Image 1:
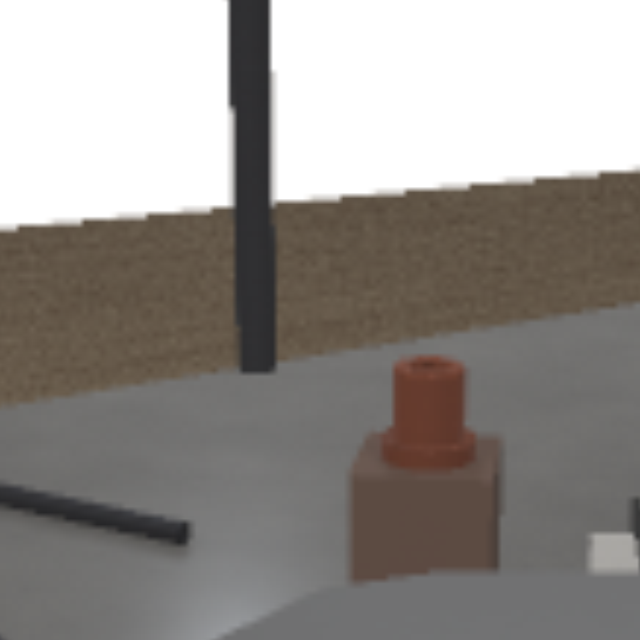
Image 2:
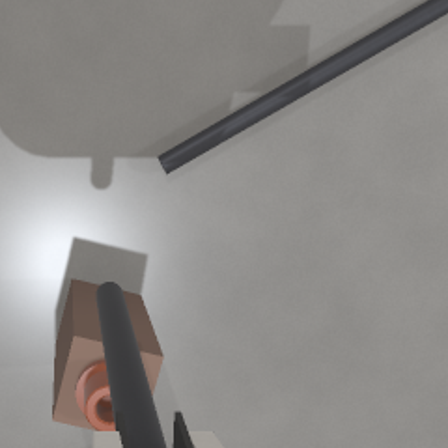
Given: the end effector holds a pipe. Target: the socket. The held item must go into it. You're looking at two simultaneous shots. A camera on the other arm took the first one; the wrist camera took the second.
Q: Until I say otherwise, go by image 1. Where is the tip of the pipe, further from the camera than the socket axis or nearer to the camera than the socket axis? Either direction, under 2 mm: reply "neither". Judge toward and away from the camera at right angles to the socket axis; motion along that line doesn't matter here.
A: Nearer
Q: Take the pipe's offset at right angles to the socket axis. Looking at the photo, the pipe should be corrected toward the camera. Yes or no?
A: No
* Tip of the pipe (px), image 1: (257, 368)
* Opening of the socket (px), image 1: (429, 365)
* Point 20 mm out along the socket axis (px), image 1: (430, 244)
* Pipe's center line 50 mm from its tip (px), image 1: (250, 47)
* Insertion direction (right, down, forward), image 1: [-0.04, 0.95, 0.30]
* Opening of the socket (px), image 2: (110, 409)
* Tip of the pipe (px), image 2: (109, 295)
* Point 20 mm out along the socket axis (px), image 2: (114, 440)
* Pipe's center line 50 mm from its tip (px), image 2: (122, 356)
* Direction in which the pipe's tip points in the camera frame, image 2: [0.01, -0.30, 0.95]
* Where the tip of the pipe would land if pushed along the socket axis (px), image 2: (109, 295)
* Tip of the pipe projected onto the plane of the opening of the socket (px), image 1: (257, 369)
